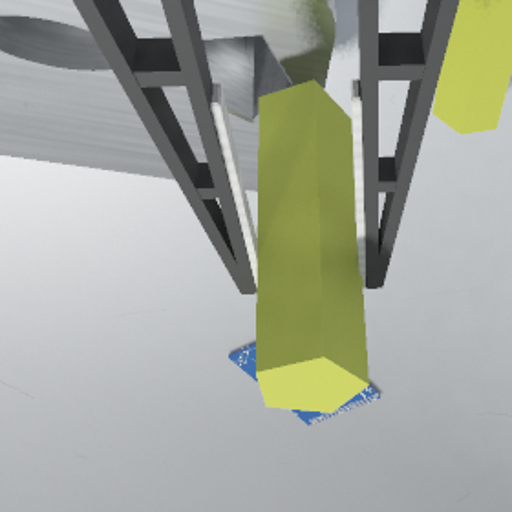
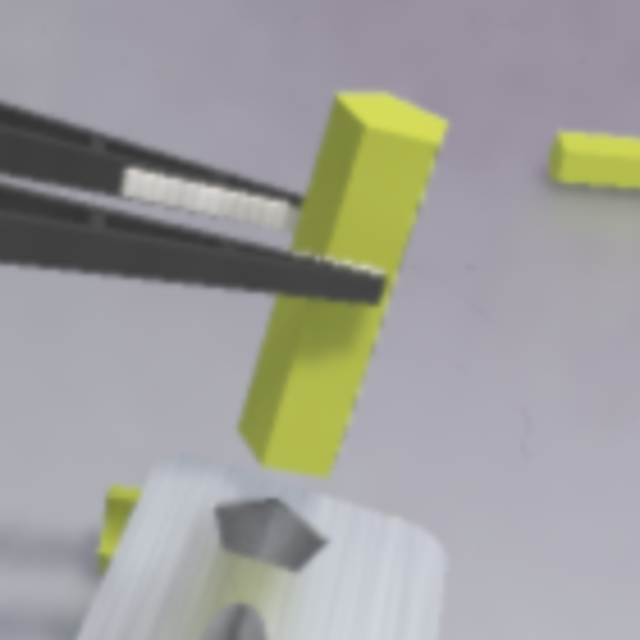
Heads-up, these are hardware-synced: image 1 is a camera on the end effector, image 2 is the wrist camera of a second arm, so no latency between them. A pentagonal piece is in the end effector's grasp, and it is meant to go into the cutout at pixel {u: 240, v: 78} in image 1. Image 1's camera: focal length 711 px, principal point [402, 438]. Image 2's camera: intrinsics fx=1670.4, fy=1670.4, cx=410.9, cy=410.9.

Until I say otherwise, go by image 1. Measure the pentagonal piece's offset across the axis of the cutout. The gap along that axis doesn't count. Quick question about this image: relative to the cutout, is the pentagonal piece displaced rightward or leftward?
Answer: It's displaced rightward.

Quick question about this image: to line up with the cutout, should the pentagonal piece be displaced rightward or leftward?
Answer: It should be displaced leftward.

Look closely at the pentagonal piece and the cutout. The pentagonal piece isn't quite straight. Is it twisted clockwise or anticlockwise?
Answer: anticlockwise

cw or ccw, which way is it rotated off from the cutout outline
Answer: ccw
